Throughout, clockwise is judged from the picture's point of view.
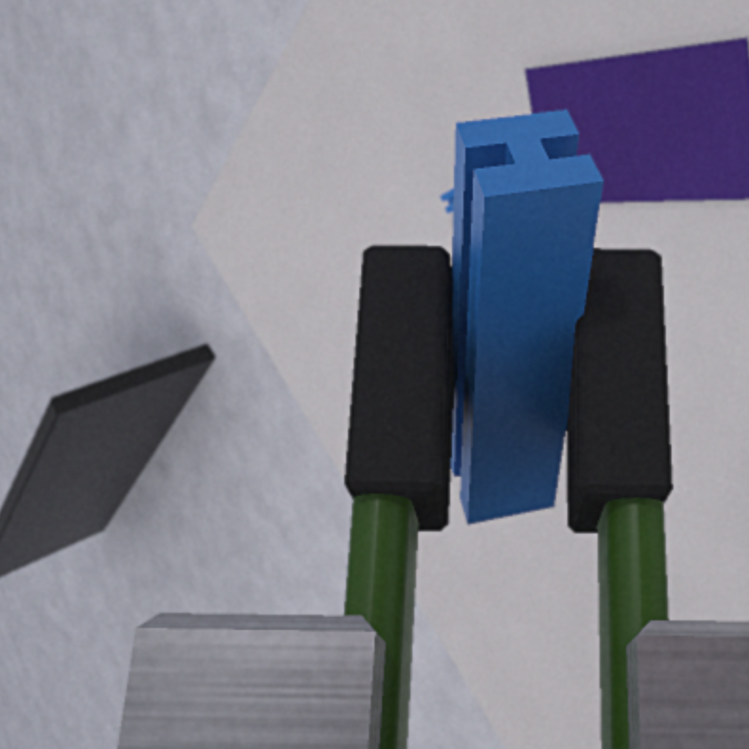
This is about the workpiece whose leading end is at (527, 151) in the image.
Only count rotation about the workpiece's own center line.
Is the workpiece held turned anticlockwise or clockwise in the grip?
anticlockwise
